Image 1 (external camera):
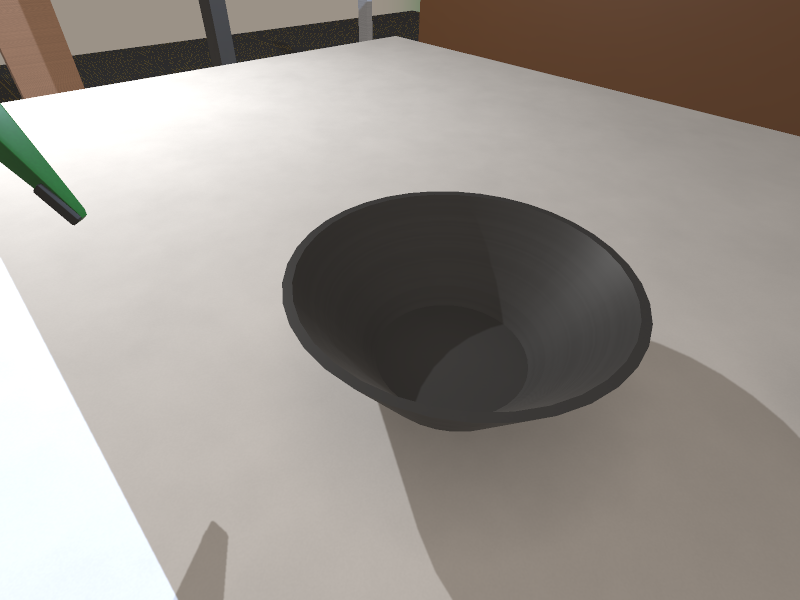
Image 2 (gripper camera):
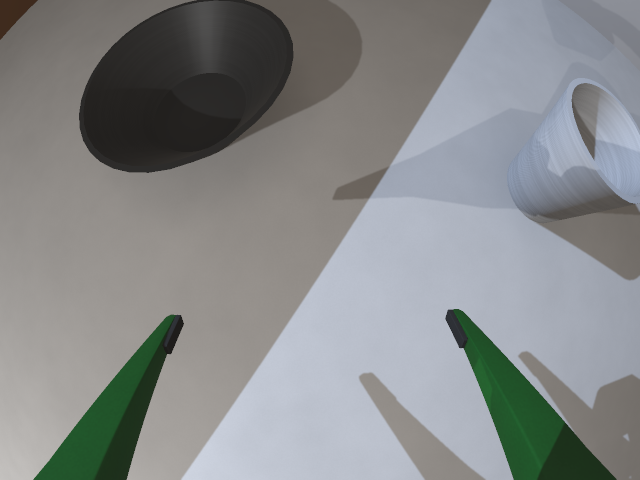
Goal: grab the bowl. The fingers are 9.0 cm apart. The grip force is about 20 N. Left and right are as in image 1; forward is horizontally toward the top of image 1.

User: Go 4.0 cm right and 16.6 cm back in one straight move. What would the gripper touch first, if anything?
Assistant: The cup
